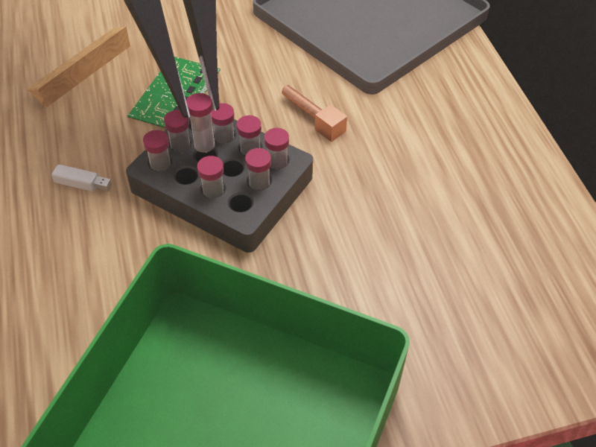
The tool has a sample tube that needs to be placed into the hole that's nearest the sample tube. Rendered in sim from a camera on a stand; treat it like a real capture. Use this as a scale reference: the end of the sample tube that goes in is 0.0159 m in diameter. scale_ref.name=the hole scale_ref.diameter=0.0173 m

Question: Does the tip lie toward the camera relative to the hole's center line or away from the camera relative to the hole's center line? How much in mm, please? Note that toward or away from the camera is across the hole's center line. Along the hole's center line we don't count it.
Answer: toward, 0.6 mm
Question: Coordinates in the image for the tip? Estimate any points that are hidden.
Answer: x=204, y=145
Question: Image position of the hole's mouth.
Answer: x=205, y=154
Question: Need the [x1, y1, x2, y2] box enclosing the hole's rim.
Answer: [194, 146, 216, 162]
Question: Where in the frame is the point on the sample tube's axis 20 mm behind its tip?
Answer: x=202, y=127
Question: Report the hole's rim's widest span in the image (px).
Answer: 22 px
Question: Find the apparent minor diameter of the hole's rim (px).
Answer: 16 px
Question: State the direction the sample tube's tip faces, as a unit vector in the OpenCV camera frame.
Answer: [-0.01, 0.62, 0.79]
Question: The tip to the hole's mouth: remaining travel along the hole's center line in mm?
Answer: 10.7 mm
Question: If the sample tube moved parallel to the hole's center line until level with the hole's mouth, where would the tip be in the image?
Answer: x=205, y=155
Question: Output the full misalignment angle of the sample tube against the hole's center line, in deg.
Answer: 0°
